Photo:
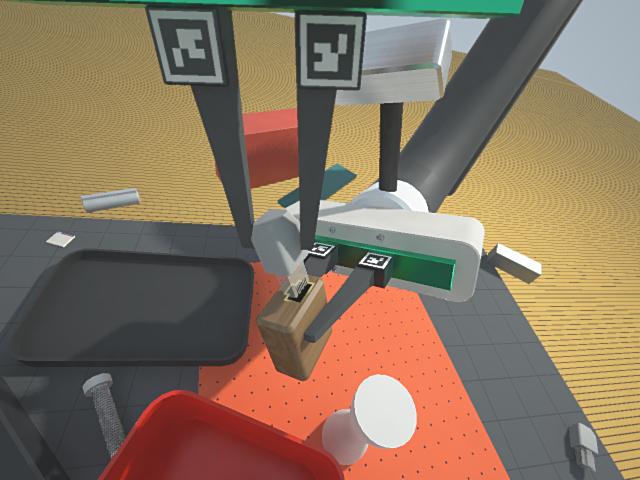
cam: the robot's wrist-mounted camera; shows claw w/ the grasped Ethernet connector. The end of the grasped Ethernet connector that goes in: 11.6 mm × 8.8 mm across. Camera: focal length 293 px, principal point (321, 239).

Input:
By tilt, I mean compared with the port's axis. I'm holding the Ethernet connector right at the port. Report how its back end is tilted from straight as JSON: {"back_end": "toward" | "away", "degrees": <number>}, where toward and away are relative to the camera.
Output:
{"back_end": "away", "degrees": 2}

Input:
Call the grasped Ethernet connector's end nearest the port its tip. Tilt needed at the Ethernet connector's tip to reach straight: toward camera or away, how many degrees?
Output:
Away, 2°

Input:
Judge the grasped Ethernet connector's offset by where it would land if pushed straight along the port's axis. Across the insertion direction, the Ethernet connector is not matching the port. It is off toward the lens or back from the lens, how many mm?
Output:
Toward the lens, 1.2 mm.

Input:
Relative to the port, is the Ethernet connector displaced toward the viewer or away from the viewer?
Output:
Toward the viewer

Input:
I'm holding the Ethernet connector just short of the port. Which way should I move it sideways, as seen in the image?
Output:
Right.

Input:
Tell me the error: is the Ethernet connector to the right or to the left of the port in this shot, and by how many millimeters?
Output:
To the left, 0.8 millimeters

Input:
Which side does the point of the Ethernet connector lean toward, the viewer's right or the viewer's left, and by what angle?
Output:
The viewer's right, 4°

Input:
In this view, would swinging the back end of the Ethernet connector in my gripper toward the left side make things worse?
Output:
Yes

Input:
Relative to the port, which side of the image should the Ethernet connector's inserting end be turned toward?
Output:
Left
